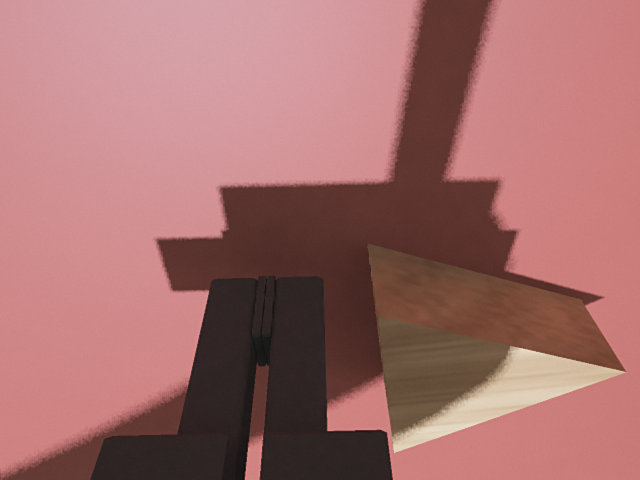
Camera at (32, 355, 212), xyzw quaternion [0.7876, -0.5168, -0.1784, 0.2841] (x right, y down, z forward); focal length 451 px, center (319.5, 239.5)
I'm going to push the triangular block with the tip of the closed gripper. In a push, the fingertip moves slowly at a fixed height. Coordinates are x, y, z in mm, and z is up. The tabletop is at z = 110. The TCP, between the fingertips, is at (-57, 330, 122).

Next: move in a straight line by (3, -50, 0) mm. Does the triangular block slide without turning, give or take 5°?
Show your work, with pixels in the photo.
The push goes from (269, 291) to (426, 330).
In the photo, it goes mostly right.
The center of mass is at (453, 348).
The push's line passes above the center of mass.
Pushing right, above the center of mass, turns it clockwise.
Answer: No.
